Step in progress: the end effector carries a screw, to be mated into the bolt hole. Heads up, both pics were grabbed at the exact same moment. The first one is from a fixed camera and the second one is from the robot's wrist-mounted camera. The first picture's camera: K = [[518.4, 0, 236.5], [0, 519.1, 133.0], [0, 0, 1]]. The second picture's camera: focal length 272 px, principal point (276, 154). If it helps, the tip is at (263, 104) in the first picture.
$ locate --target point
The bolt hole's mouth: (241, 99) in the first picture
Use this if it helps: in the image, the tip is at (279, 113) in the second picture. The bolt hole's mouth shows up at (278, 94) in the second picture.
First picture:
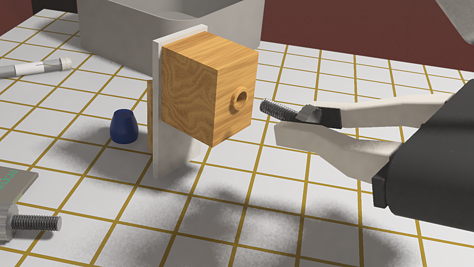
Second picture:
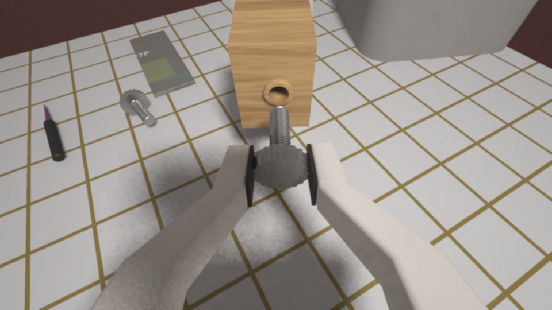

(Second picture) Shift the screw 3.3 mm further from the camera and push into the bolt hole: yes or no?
Yes. It's already straight, so go ahead.
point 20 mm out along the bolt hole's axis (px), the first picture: (265, 110)
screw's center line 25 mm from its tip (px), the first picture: (295, 119)
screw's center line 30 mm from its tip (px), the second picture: (280, 161)
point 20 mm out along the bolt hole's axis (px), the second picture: (279, 120)
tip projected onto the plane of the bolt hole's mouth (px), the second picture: (278, 89)
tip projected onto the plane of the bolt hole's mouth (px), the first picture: (242, 95)
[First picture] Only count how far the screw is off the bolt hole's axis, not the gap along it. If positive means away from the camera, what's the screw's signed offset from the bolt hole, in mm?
-1.8 mm
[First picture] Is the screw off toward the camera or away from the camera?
toward the camera
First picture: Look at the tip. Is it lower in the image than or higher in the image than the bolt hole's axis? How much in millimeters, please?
higher, 2.8 mm
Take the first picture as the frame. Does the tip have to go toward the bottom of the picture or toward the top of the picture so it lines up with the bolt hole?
down
